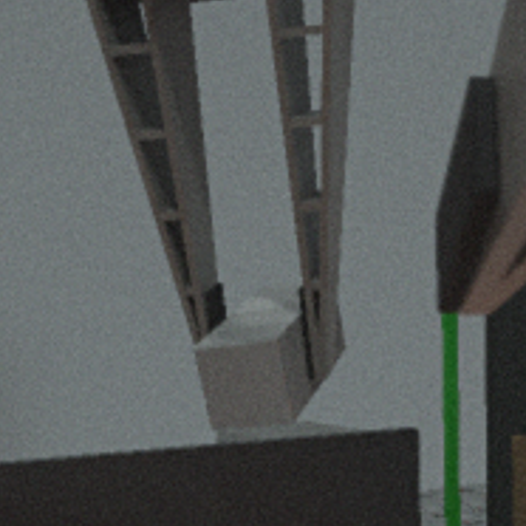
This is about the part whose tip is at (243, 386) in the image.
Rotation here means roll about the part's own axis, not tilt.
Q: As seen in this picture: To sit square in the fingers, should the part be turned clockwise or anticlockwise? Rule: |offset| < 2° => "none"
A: Clockwise
